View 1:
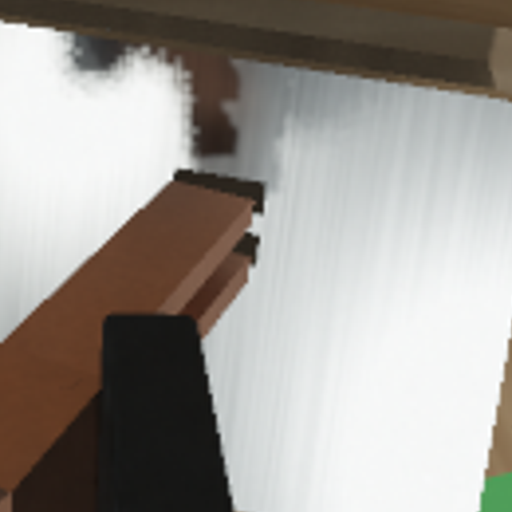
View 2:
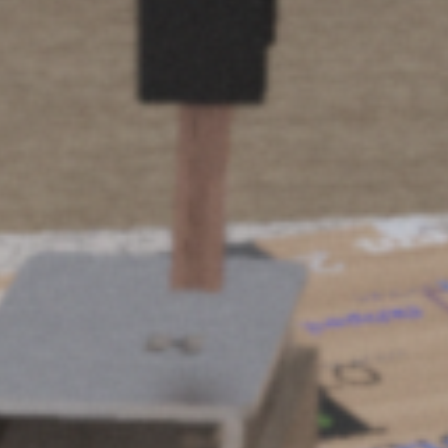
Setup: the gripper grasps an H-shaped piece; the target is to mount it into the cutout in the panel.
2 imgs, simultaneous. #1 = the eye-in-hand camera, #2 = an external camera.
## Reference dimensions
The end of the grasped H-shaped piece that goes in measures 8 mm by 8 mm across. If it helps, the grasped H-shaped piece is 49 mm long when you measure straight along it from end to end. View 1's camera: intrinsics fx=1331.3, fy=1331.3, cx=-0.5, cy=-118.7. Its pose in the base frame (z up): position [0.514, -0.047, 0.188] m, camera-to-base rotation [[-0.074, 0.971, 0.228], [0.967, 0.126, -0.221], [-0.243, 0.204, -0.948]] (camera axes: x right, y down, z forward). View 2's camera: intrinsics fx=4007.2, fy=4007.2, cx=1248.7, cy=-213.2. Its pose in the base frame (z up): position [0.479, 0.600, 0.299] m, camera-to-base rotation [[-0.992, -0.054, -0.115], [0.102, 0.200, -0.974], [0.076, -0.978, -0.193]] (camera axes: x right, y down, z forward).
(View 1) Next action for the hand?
Swing the H-shaped piece's rear end 15° to the right, pivoting on its leading end. Twist it 3° clockwise, as seen from its rear end. Shift the H-shaped piece 3.2 mm away from the viewer. Then push it straight in.
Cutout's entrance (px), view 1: (215, 217)
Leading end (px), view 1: (208, 230)
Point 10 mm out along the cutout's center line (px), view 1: (205, 265)
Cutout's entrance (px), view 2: (175, 343)
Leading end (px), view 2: (196, 290)
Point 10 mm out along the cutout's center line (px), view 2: (176, 286)
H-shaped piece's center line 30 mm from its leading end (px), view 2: (205, 110)
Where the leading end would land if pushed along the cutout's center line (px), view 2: (194, 344)
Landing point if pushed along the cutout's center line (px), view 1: (217, 186)
